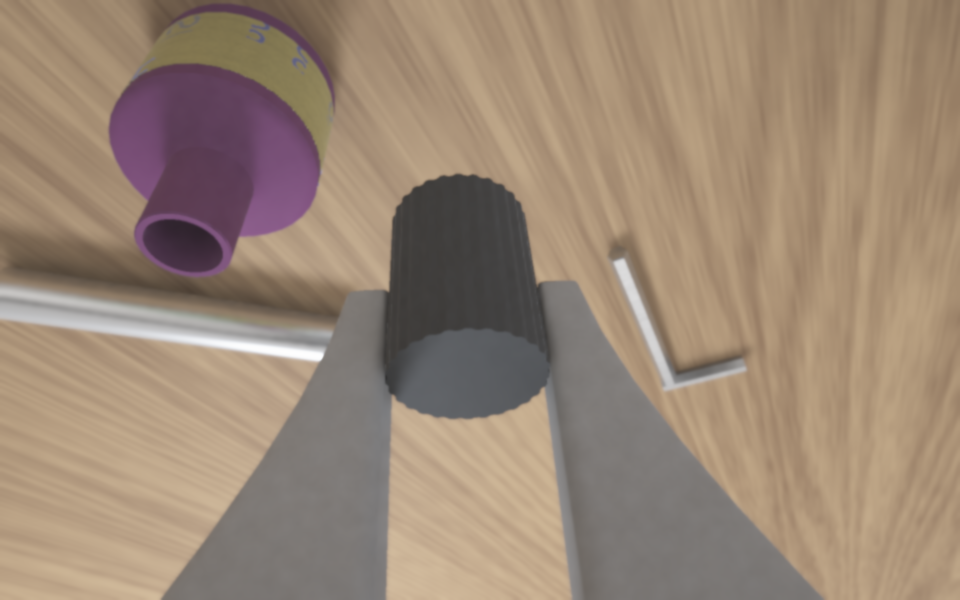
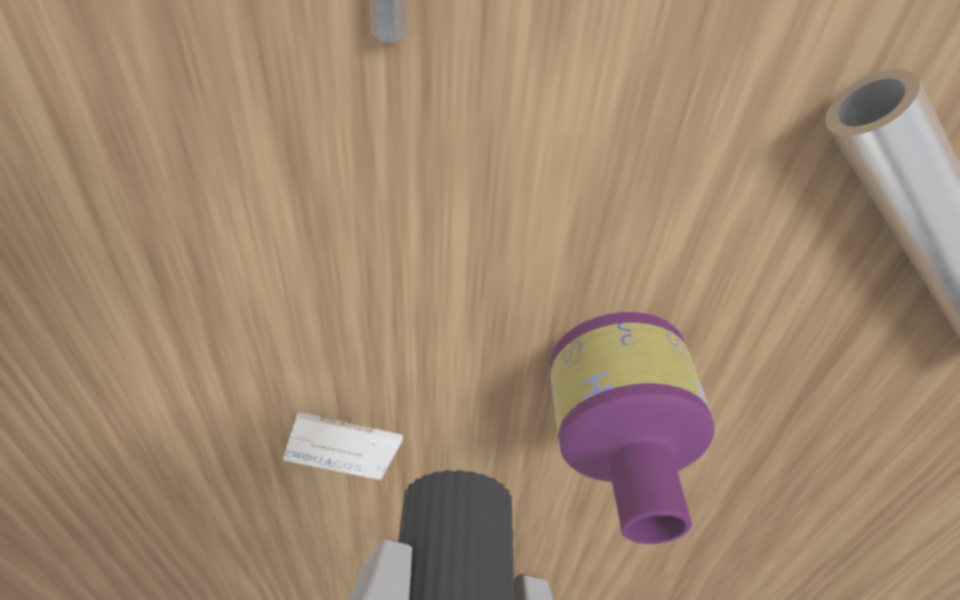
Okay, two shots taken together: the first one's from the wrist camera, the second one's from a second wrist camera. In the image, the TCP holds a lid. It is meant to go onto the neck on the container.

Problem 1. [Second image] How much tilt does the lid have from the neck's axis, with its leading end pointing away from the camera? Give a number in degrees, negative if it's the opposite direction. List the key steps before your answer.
If it were straight, the lid would be seen about 61° from end-on
It's seen about 60° from end-on
Its back end leans 61 - 60 = 1° towards the camera, so its leading end points away from the camera
Answer: 1
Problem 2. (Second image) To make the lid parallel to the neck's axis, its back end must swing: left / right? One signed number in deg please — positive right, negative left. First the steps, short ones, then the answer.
Leading end at [457, 499]
10 mm back along its center line: [455, 552]
If it were straight, that would be at [456, 552]
The difference has a component of 1.3 px left
At about 5.65 px/mm, that's 1.3 / 5.65 = 0.2 mm
Its back end leans asin(0.2 / 10) = 1° that way, so its leading end points right
Answer: 1
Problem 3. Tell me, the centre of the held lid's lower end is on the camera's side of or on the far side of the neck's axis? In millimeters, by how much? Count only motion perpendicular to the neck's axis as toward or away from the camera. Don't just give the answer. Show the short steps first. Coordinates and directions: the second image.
The second image: leading end at [457, 499], neck at [656, 529]
The first image: leading end at [459, 227], neck at [183, 247]
Let g be the gap along the axis, d the offset away from the second image's camera, and s the offset to the right in the second image
s ≈ -38.2 mm
In the second image it looks -9.9 mm out along the axis: 0.91 g + 0.42 d + 0.06 s = -9.9
In the first image it looks 33.7 mm across the axis (right is positive): -0.95 d - 0.31 s = 33.7
Solving: g = 2.3 mm, d = -23.0 mm
Answer: camera's side, 23.0 mm
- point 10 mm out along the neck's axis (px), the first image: [163, 294]
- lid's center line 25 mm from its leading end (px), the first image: [467, 363]
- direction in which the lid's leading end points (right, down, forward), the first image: [-0.06, -0.76, 0.64]
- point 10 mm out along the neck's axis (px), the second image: [668, 577]
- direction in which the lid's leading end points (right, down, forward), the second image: [0.02, -0.67, 0.75]
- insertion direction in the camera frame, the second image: [0.00, -0.68, 0.73]
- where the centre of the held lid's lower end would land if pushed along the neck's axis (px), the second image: [458, 488]
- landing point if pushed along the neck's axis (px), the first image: [459, 216]
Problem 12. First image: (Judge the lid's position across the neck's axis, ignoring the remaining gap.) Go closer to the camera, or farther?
Farther.
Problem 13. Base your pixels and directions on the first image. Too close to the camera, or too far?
Too close.
